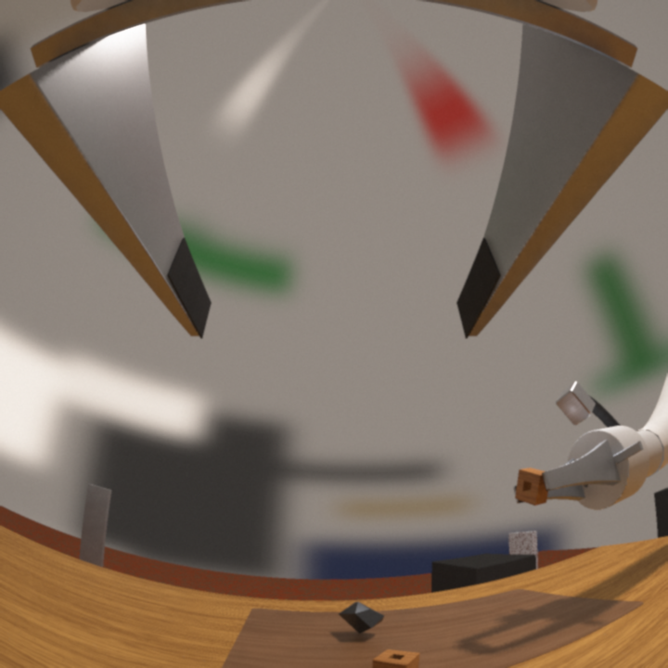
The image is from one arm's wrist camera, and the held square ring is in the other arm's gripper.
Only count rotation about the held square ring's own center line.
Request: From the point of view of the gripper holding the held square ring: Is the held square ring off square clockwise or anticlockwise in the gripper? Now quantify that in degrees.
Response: anticlockwise, 30 degrees
